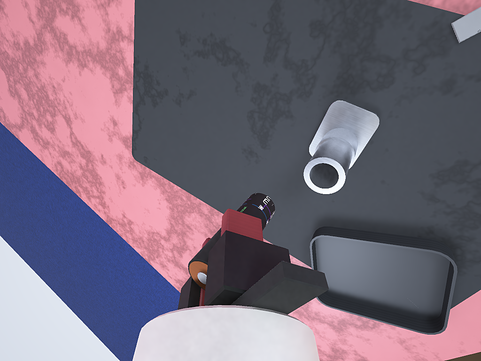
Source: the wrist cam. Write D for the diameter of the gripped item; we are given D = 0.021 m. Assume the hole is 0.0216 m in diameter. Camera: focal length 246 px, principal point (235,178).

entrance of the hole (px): (323,176)
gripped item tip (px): (261,205)
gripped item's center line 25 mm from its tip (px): (245,225)
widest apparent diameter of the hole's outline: 29 px
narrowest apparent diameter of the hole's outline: 25 px
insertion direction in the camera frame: [0.48, -0.41, 0.78]
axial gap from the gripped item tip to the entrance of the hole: 44 mm
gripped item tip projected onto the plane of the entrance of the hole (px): (281,180)
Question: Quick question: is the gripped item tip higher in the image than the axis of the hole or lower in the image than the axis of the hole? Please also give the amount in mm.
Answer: 12 mm lower
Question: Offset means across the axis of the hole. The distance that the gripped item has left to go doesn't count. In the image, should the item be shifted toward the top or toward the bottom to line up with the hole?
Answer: Toward the top
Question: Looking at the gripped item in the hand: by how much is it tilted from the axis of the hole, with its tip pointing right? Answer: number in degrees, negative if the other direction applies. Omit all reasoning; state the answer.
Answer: 0
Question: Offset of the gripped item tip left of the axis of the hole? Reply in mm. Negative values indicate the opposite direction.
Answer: 33
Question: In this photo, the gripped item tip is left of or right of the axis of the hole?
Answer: left
